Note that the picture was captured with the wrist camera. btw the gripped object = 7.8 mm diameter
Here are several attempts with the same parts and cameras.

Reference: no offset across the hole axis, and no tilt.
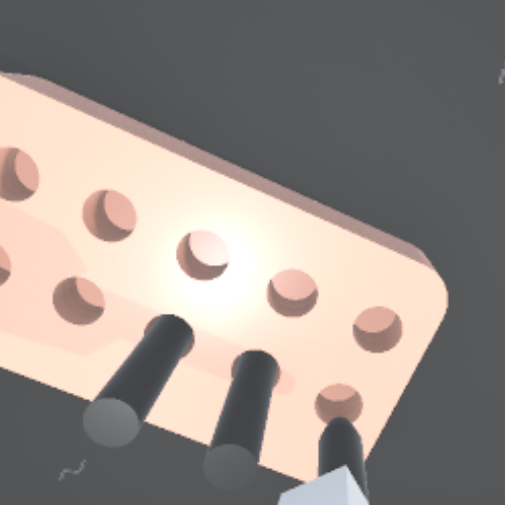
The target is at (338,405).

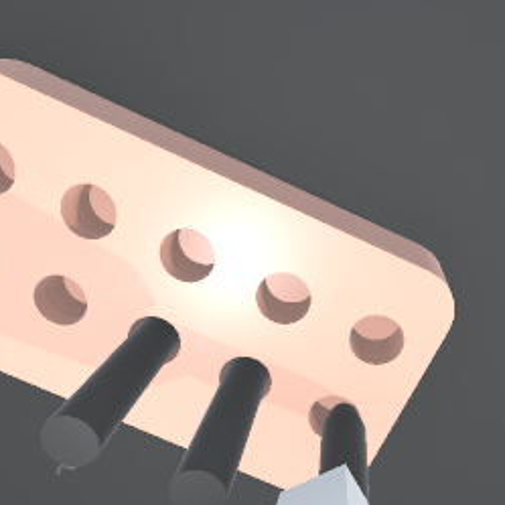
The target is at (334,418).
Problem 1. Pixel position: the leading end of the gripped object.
(343,414)
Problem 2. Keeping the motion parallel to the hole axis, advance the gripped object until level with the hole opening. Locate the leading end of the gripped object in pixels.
(344,412)

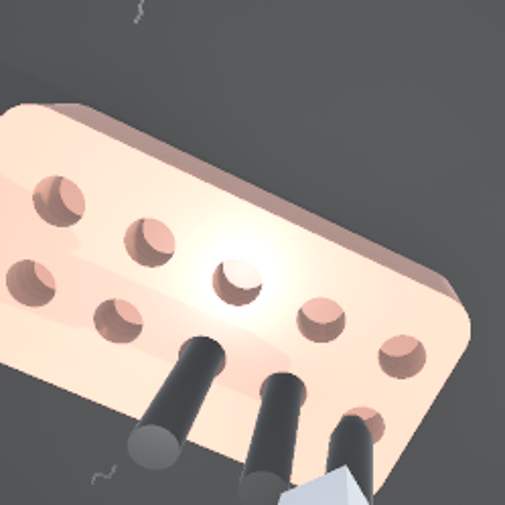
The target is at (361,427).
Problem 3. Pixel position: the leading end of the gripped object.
(352,426)
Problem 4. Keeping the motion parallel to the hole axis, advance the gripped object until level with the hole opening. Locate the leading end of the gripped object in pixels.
(351,395)
